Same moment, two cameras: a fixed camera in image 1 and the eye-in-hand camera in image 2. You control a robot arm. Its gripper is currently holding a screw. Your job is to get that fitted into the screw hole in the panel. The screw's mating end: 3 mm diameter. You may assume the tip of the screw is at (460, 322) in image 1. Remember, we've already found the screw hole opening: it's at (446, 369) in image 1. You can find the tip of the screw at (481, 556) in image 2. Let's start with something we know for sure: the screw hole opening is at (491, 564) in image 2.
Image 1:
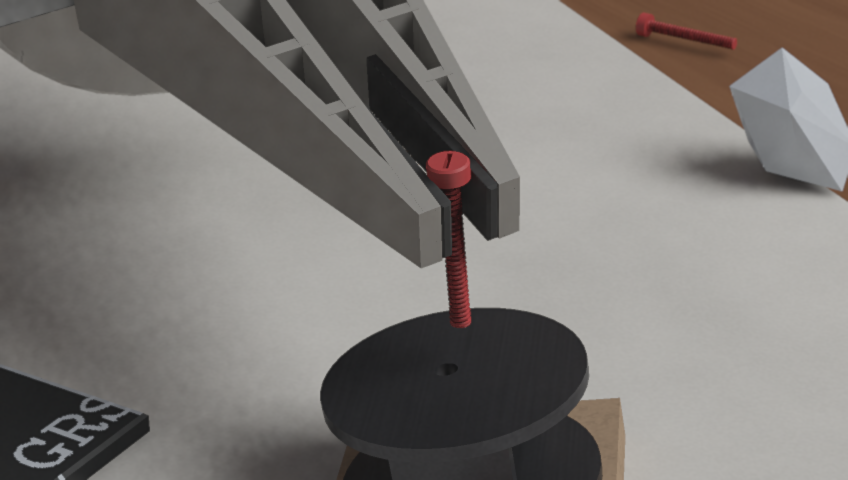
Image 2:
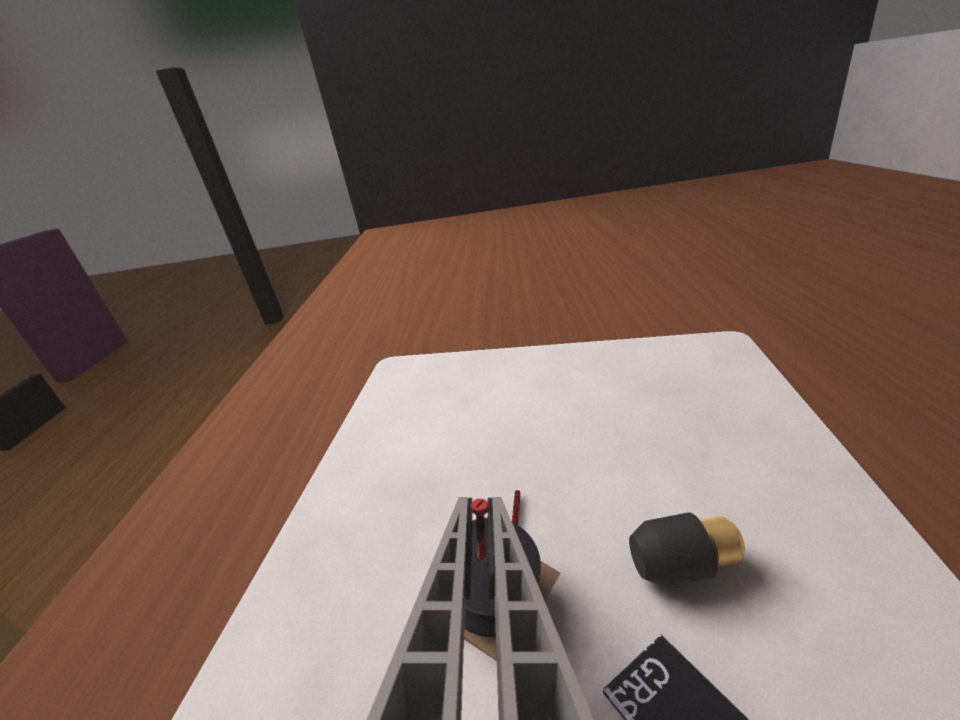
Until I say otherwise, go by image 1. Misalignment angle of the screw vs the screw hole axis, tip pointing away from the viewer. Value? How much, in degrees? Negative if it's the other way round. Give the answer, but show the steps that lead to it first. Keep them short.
Tip at (460, 322)
20 mm back along its center line: (450, 199)
If it were straight, that would be at (438, 191)
The difference has a component of 7.9 px toward the viewer
At about 3.05 px/mm, that's 7.9 / 3.05 = 2.6 mm
Its tail end leans asin(2.6 / 20) = 7° that way, so its tip points away from the viewer
Answer: 7
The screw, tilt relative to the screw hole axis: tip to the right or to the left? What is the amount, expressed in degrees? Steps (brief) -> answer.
Tip at (460, 322)
20 mm back along its center line: (450, 199)
If it were straight, that would be at (438, 191)
The difference has a component of 10.8 px to the right
At about 7.57 px/mm, that's 10.8 / 7.57 = 1.4 mm
Its tail end leans asin(1.4 / 20) = 4° that way, so its tip points to the left
Answer: left, 4°
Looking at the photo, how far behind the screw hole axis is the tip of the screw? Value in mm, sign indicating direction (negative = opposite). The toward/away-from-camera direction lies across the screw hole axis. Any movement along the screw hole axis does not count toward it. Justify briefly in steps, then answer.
Image 1: tip at (460, 322), screw hole at (446, 369)
Image 2: tip at (481, 556), screw hole at (491, 564)
Let g be the gap along the axis, d the offset away from image 1's camera, and s the offset to the right in image 1
s ≈ 3.1 mm
In image 1 it looks 6.0 mm out along the axis: 0.87 g + 0.5 d = 6.0
In image 2 it looks 2.5 mm out along the axis: 0.5 g - 0.81 d + 0.32 s = 2.5
Solving: g = 5.9 mm, d = 1.8 mm
Answer: 1.8
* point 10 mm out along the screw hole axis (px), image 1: (435, 306)
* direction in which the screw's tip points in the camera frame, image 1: [0.08, 0.84, 0.54]
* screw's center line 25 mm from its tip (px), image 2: (479, 505)
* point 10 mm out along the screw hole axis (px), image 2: (491, 549)
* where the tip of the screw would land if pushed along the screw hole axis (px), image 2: (481, 565)
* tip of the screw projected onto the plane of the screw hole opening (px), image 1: (466, 359)
